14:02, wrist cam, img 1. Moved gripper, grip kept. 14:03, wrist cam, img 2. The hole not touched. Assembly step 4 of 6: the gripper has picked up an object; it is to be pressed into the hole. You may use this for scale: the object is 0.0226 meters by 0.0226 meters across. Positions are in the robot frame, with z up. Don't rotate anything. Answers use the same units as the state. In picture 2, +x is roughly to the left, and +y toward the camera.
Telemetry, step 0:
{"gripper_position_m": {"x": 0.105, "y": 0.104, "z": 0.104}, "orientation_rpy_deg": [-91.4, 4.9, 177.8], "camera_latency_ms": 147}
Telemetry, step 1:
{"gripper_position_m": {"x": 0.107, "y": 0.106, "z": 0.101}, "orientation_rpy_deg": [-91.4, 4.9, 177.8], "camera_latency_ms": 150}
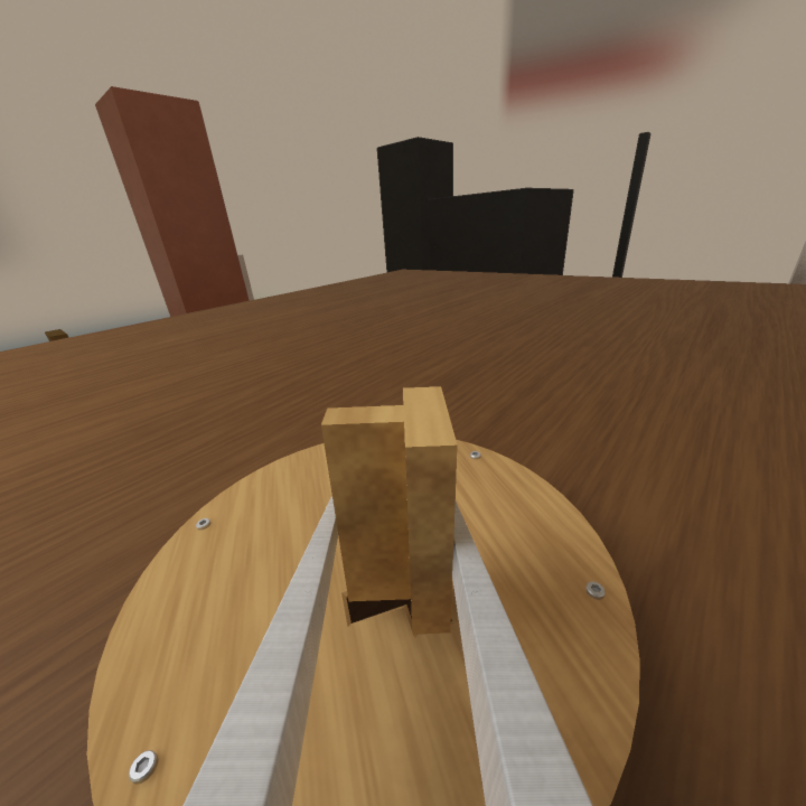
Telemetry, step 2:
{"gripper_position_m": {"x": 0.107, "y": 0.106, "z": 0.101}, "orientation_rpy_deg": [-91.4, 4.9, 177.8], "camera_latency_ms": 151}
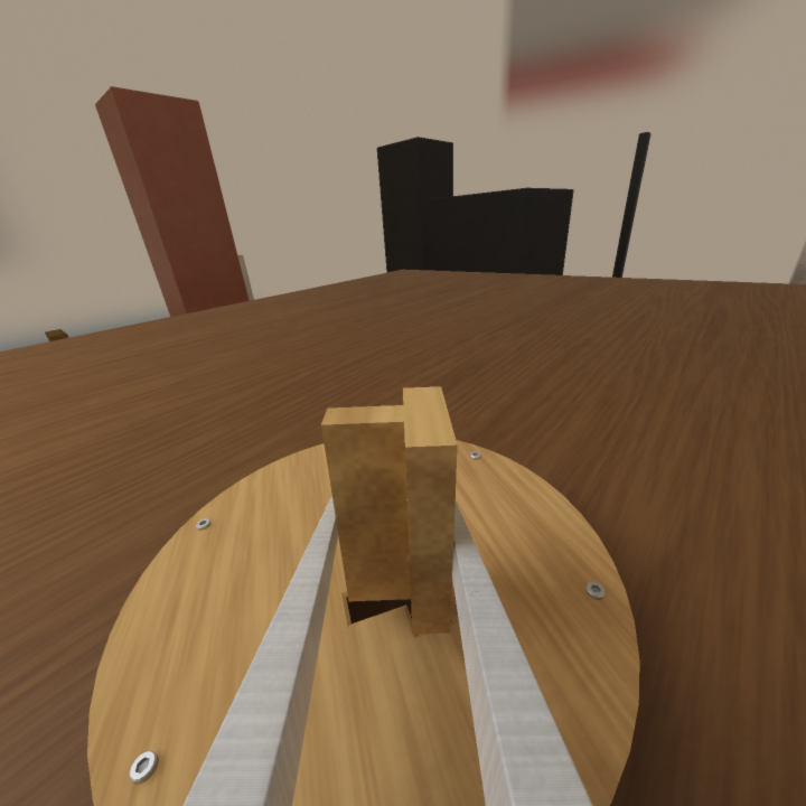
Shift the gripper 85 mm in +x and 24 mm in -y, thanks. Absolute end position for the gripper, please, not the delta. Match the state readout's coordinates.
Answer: {"x": 0.192, "y": 0.082, "z": 0.101}
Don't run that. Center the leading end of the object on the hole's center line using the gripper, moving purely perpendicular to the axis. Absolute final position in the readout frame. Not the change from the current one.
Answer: {"x": 0.109, "y": 0.101, "z": 0.101}
